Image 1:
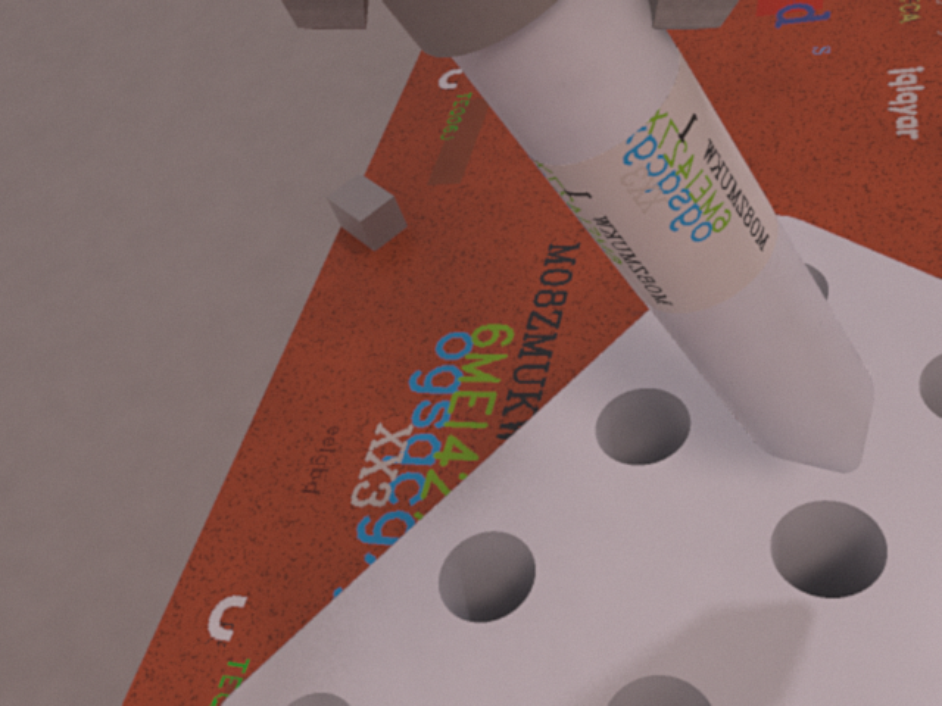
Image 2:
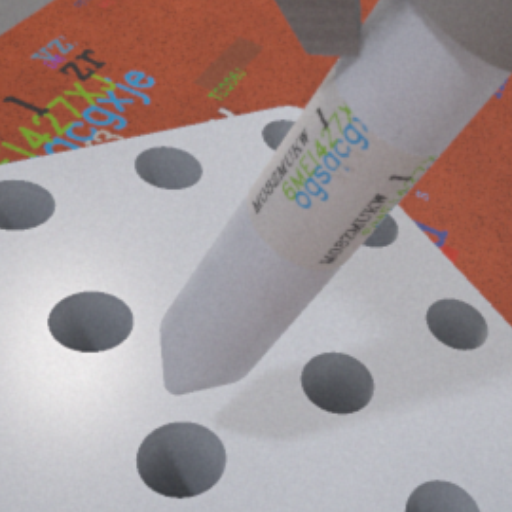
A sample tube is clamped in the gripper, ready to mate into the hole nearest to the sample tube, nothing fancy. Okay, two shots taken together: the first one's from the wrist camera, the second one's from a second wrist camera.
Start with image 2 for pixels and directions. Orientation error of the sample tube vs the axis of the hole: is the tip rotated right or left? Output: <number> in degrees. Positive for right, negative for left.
-17.5

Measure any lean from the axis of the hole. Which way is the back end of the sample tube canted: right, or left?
It's canted right.

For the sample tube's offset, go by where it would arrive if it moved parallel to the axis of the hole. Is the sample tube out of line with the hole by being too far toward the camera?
No

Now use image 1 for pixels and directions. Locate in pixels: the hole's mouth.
[827, 547]

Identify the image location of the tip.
[846, 459]

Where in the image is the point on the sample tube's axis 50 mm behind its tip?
[722, 278]

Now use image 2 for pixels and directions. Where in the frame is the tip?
[175, 384]

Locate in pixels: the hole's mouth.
[182, 458]

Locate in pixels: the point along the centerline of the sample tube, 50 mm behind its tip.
[284, 244]

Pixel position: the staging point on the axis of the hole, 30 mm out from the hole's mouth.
[193, 387]

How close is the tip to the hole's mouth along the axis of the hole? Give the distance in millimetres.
28.9 mm

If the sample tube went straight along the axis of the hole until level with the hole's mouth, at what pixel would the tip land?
[166, 453]

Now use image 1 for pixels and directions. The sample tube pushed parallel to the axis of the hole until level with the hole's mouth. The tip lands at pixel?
[849, 548]

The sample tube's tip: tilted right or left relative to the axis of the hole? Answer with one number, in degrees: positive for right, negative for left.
17.2

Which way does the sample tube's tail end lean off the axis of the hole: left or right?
left
